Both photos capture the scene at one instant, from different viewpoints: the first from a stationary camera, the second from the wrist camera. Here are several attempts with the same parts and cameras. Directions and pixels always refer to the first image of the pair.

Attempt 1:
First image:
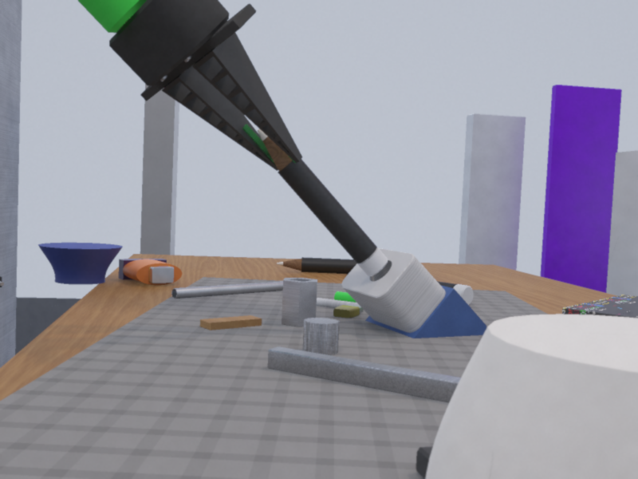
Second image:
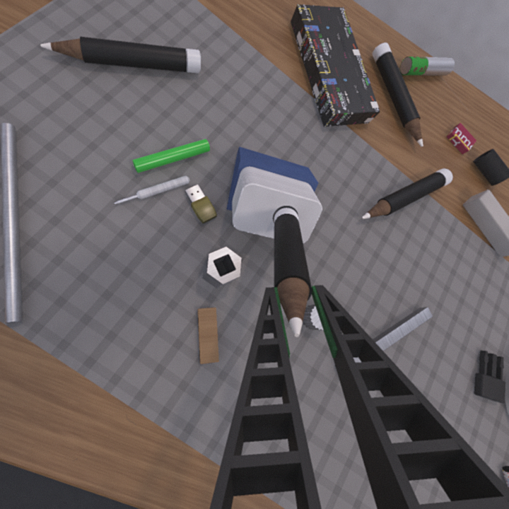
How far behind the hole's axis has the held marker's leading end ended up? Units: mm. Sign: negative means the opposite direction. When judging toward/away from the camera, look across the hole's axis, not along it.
-0.1
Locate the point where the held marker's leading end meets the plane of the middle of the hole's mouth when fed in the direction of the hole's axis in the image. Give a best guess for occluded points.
[380, 270]

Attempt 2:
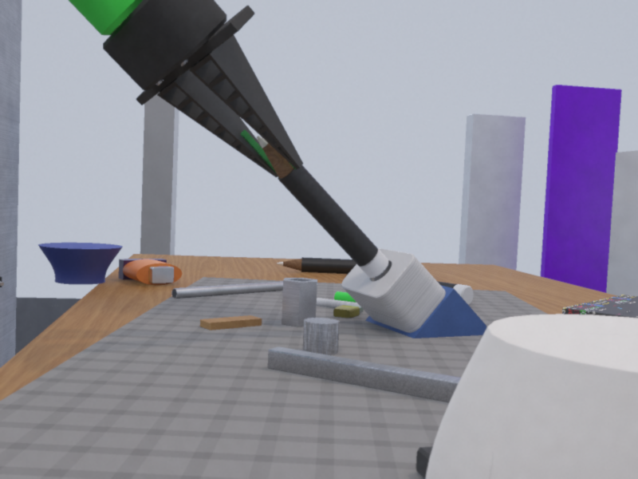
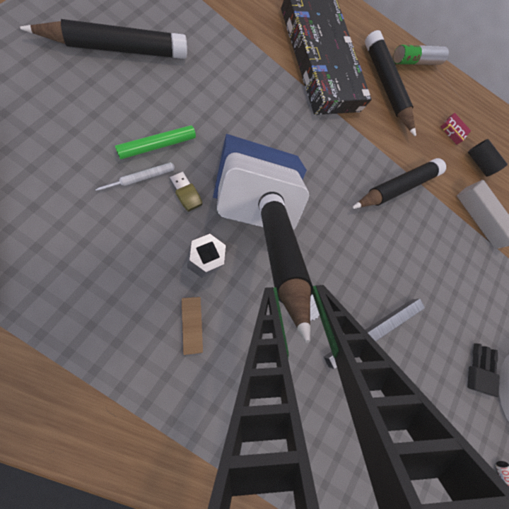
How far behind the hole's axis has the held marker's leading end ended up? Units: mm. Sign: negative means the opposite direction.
0.0
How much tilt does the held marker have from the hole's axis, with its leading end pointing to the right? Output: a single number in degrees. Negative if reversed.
0
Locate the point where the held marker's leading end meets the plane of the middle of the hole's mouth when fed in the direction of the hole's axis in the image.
[380, 270]

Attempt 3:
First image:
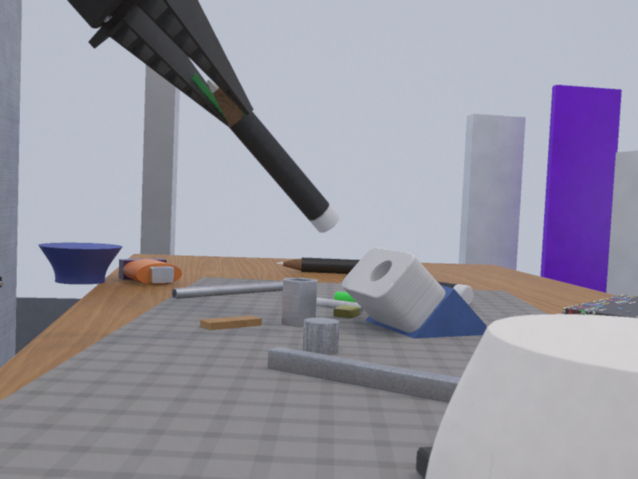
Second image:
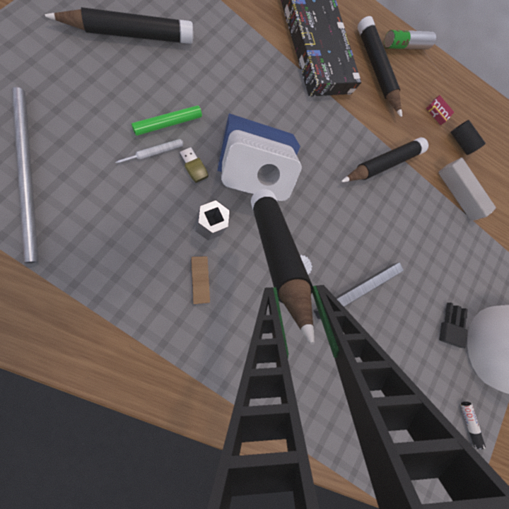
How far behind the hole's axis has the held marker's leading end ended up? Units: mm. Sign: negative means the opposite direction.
8.0
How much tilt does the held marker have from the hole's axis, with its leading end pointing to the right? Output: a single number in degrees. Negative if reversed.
-2
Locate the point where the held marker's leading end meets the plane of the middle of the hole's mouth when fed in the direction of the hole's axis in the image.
[372, 271]

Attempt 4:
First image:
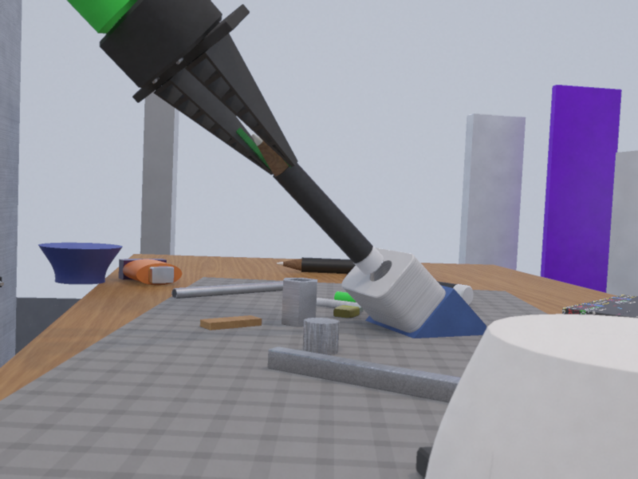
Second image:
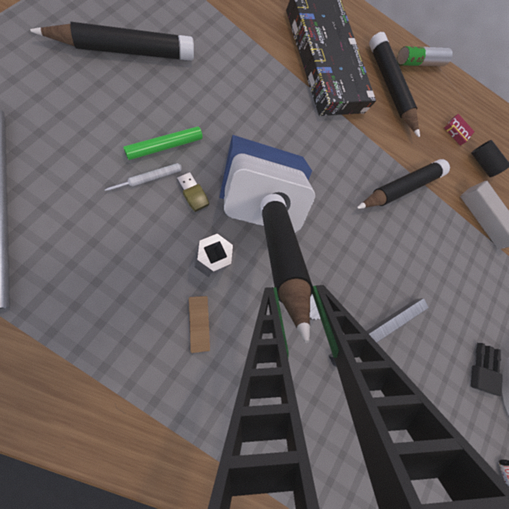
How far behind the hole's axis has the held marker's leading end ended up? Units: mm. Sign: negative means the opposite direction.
4.5
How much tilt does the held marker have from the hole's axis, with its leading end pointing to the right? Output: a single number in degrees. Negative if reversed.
0
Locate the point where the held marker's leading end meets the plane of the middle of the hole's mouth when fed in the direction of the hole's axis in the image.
[377, 269]

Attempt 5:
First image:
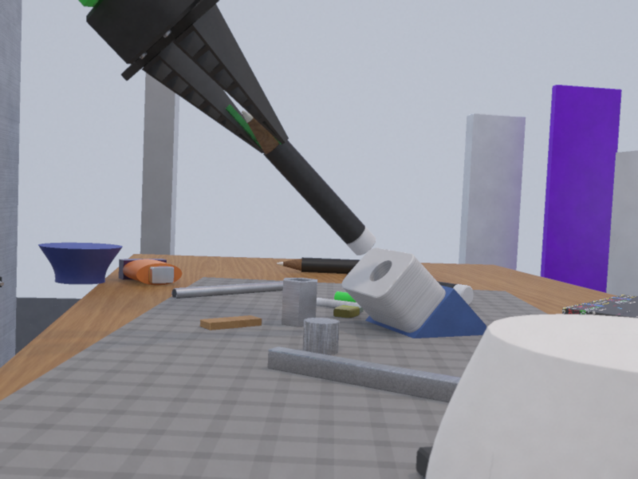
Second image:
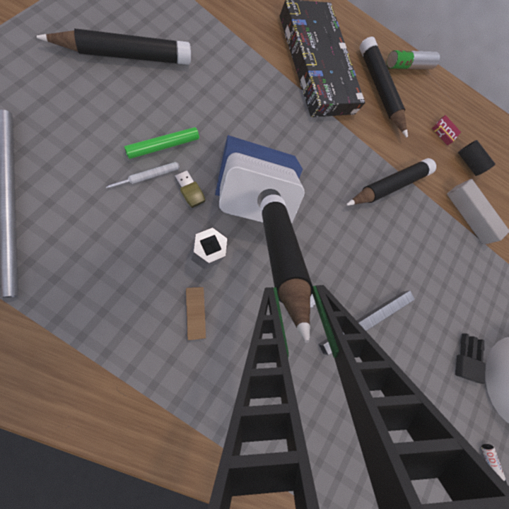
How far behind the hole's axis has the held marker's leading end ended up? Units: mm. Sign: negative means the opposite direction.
2.4
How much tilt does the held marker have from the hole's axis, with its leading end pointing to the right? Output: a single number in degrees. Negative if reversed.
0
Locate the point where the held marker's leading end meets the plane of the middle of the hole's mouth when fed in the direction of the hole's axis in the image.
[383, 265]
